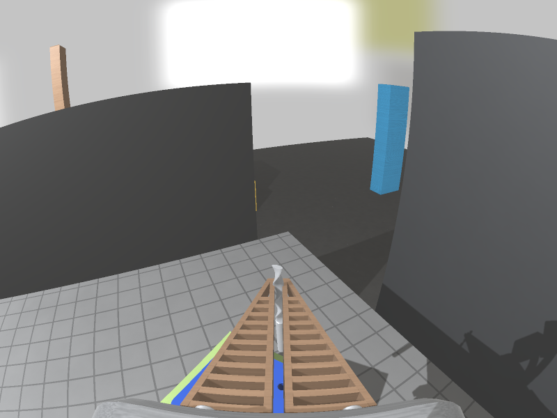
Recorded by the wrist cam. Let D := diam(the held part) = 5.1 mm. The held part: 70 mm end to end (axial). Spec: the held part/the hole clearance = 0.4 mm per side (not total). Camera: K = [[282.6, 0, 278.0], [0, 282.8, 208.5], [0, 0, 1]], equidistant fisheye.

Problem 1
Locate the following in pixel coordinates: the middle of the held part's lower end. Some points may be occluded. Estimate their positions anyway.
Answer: (282, 349)

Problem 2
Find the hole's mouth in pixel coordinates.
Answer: (282, 386)

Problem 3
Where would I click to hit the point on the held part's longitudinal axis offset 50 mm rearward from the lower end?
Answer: (278, 296)

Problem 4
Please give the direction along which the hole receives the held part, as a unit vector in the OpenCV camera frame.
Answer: [0.01, 0.90, 0.43]

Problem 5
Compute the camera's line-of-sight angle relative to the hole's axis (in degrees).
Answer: 28.5°

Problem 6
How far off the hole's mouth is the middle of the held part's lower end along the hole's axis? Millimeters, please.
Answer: 34.9 mm

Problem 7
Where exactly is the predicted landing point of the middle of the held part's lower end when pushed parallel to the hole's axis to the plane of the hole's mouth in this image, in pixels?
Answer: (282, 377)

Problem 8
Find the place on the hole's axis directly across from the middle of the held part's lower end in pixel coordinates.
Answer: (282, 359)

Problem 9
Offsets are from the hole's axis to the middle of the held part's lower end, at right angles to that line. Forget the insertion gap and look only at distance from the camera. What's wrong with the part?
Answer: Too far from the camera.

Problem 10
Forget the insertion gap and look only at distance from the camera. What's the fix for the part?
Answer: Move it toward the camera.

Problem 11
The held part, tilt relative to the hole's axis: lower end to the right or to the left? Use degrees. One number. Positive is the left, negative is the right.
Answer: -1.4

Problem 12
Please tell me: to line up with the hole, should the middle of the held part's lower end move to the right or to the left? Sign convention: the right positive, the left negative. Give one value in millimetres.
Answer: 0.1

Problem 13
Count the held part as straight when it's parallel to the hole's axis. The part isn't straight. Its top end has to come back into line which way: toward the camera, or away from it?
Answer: away
